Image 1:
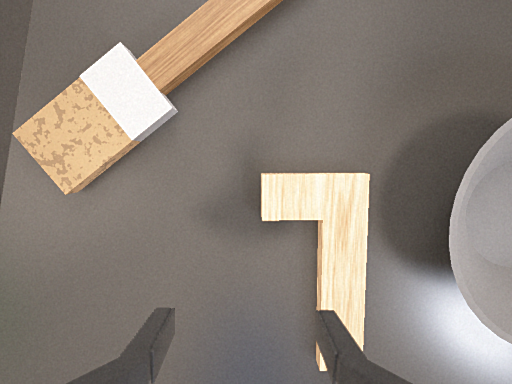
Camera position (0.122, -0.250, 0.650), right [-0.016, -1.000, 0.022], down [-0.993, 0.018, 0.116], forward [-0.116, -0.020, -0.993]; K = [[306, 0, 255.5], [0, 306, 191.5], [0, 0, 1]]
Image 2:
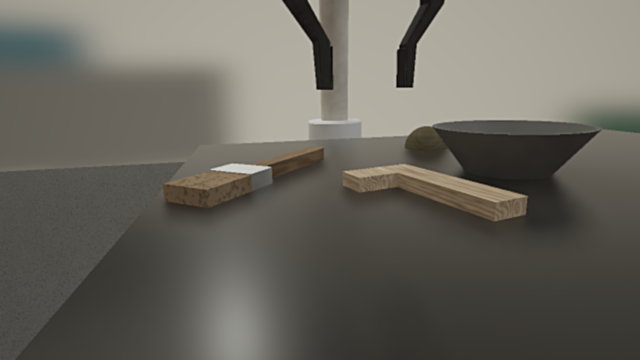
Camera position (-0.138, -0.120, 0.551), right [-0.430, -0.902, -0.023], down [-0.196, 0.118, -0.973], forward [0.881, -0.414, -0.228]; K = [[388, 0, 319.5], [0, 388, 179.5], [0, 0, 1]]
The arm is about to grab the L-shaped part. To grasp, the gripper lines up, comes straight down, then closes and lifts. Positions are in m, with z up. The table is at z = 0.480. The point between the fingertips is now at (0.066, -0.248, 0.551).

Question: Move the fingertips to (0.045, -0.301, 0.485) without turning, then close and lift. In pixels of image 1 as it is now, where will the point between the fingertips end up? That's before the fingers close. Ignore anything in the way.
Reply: (340, 292)

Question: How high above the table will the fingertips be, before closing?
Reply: 0.005 m

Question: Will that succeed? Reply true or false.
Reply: true

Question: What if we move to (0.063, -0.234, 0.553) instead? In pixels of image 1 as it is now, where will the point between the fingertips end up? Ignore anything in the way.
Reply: (204, 333)

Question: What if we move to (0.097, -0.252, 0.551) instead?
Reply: (255, 232)
